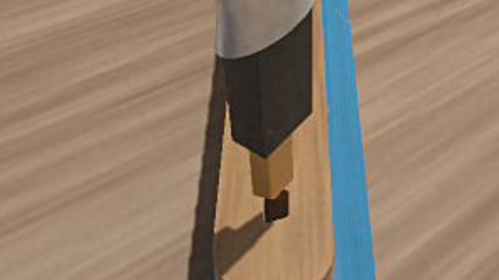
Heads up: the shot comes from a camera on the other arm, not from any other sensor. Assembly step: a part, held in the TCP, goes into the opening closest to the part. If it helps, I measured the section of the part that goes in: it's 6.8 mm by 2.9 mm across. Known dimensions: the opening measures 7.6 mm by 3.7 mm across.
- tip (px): [275, 184]
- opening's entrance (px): [276, 203]
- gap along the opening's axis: 6.6 mm
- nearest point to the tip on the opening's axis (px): [275, 169]
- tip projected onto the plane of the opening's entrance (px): [276, 218]

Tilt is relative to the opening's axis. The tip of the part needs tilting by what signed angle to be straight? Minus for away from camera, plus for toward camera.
+7.0°

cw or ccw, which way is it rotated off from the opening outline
cw

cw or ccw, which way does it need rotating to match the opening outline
ccw

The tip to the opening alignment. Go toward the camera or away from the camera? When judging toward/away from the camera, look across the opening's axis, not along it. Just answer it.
away

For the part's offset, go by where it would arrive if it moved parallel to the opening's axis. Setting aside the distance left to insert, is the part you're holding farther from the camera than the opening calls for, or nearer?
Nearer
